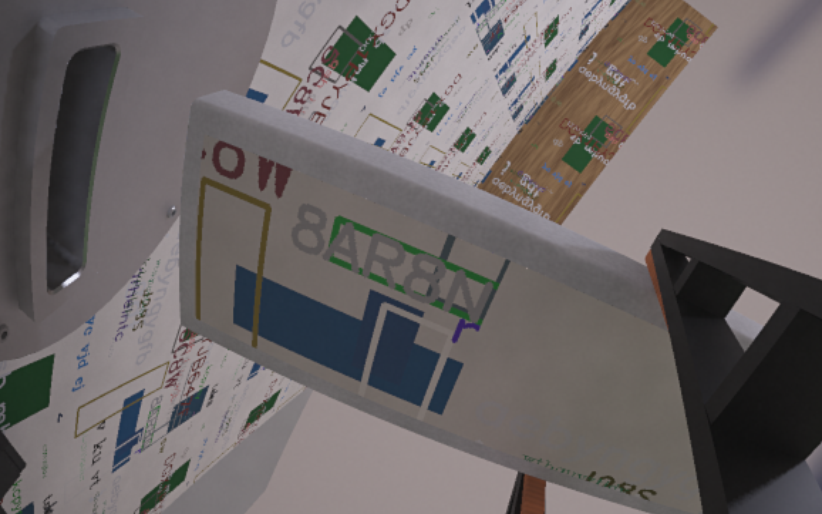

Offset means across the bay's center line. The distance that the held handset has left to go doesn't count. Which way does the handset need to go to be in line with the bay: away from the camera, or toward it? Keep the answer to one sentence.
It needs to go toward the camera.
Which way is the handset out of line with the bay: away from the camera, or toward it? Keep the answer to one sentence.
It is out of line away from the camera.
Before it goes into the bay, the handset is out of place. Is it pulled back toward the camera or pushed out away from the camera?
Pushed out
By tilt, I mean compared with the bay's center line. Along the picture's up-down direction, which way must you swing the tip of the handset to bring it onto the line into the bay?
Upward
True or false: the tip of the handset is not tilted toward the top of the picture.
True
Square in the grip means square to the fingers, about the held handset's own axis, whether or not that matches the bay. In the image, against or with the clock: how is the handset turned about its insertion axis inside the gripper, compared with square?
against the clock
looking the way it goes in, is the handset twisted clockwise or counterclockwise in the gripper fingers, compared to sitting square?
counterclockwise
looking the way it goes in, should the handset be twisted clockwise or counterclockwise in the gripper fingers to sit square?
clockwise
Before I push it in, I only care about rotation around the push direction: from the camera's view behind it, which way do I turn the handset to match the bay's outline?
Clockwise
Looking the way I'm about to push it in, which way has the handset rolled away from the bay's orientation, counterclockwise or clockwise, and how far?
Counterclockwise, 3°.
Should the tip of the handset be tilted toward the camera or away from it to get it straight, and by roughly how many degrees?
Toward the camera, 7°
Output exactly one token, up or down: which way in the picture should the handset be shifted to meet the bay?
down
